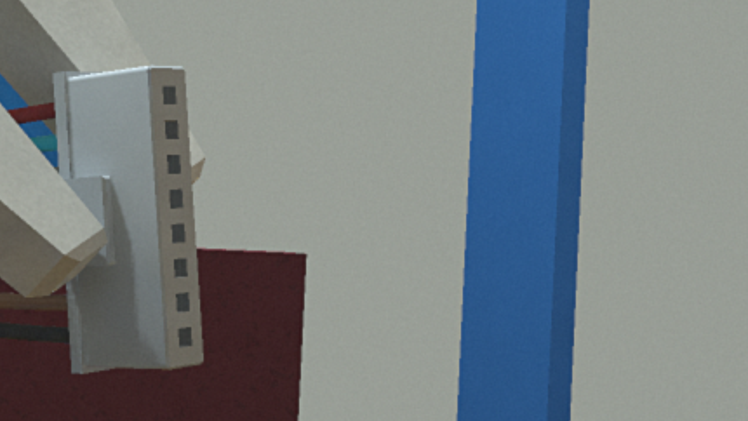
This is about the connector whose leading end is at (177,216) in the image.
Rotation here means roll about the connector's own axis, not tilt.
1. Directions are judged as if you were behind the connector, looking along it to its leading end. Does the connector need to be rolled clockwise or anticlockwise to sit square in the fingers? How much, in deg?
clockwise, 22°
